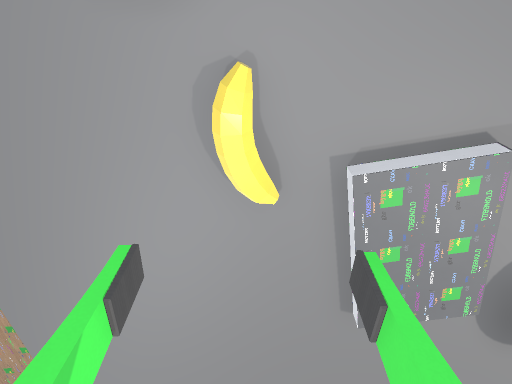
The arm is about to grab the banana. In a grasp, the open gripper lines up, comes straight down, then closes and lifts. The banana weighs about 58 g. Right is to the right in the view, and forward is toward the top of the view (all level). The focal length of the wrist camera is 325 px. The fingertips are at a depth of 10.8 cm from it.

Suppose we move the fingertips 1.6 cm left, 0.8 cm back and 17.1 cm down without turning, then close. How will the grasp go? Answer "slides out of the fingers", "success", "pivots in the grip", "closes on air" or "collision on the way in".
success

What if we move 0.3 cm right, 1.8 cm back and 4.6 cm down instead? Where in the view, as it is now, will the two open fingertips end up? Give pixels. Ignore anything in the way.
(184, 224) and (328, 229)

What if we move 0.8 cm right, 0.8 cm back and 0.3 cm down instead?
(171, 273) and (370, 279)
